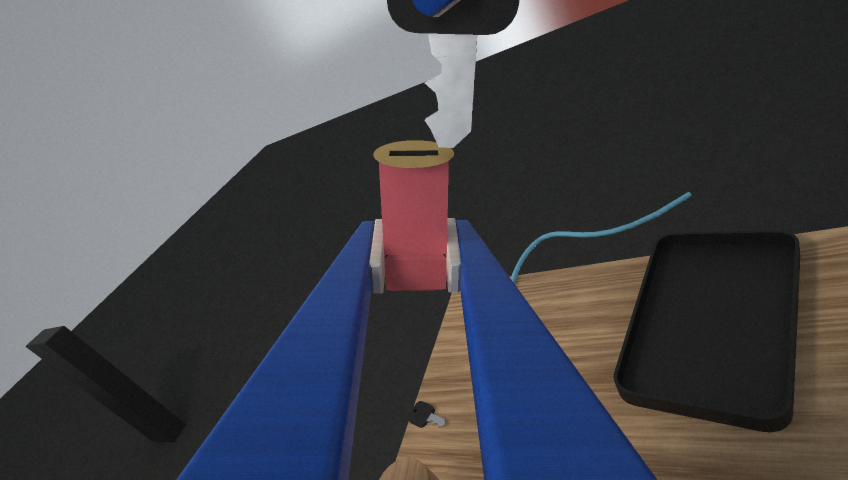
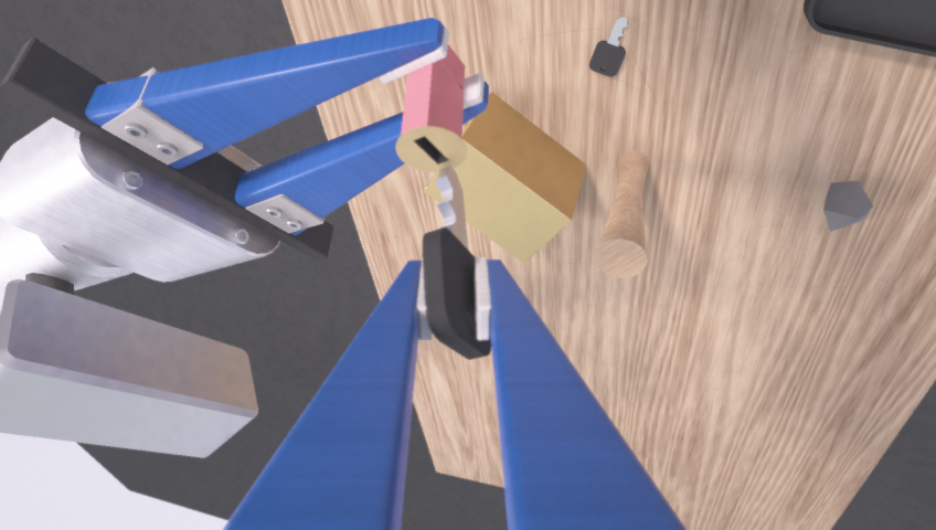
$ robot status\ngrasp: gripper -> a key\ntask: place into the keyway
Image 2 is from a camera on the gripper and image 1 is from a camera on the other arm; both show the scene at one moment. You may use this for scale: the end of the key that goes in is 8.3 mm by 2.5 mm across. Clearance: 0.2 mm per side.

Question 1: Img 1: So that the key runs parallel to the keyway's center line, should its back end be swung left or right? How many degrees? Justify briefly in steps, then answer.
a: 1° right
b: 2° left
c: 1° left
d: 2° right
Leading end at (446, 146)
20 mm back along its center line: (451, 22)
If it were straight, that would be at (448, 22)
The difference has a component of 3.9 px right
At about 6.32 px/mm, that's 3.9 / 6.32 = 0.6 mm
Its back end leans asin(0.6 / 20) = 2° that way, so its leading end points left
Answer: b
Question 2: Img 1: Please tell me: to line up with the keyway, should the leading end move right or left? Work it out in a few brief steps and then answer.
Leading end at (446, 146), keyway at (413, 153)
Gap along the axis ≈ 1.2 mm
Pushed straight in, it lands at (446, 152)
Its miss has a component of 32.5 px right
Scale that way ≈ 5.62 px/mm
Offset = 32.5 / 5.62 = 5.8 mm
Answer: Left
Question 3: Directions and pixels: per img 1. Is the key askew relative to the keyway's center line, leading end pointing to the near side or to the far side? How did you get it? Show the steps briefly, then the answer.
If it were straight, the key would be seen about 71° from end-on
It's seen about 78° from end-on
Its back end leans 78 - 71 = 7° to the far side, so its leading end points to the near side
Answer: Near side
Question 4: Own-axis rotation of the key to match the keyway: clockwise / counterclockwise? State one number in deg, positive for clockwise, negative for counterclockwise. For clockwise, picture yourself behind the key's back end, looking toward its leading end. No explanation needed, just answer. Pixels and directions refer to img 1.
-8
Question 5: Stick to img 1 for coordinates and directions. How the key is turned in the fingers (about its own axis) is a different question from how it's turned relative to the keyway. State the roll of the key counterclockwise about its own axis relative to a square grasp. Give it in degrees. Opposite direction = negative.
24
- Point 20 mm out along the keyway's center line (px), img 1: (411, 31)
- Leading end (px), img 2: (447, 170)
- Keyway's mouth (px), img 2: (431, 150)
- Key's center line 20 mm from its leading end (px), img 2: (455, 254)
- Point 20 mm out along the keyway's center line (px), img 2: (425, 237)
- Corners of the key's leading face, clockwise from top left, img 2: (439, 169), (450, 165), (455, 172), (445, 175)
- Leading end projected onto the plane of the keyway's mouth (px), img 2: (448, 165)
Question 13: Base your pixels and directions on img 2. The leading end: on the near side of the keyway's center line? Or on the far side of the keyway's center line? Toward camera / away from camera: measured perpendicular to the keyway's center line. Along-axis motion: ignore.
Far side
